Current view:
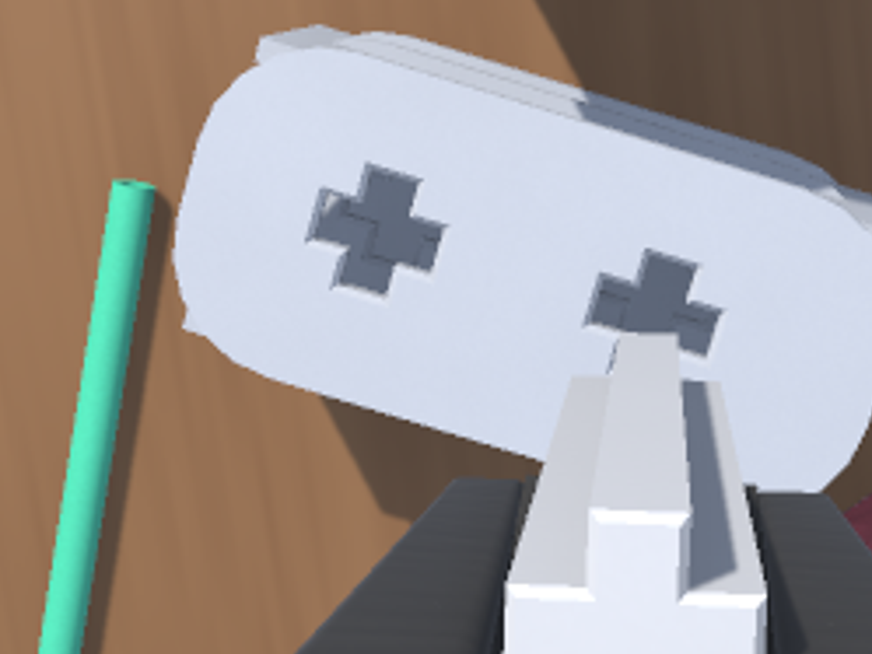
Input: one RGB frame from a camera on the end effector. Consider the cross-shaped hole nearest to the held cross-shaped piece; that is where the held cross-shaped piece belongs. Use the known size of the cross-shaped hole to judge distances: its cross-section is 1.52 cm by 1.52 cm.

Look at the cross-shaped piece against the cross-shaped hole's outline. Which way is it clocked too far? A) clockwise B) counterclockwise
B

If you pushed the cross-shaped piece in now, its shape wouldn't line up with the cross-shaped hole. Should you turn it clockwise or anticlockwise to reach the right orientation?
Turn it clockwise.

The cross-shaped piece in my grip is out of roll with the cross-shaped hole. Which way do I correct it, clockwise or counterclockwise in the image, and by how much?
Clockwise, by 15°.

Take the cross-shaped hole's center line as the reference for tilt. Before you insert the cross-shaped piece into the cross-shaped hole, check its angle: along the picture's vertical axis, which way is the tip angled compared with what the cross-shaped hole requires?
Down

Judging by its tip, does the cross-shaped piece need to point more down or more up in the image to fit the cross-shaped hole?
up
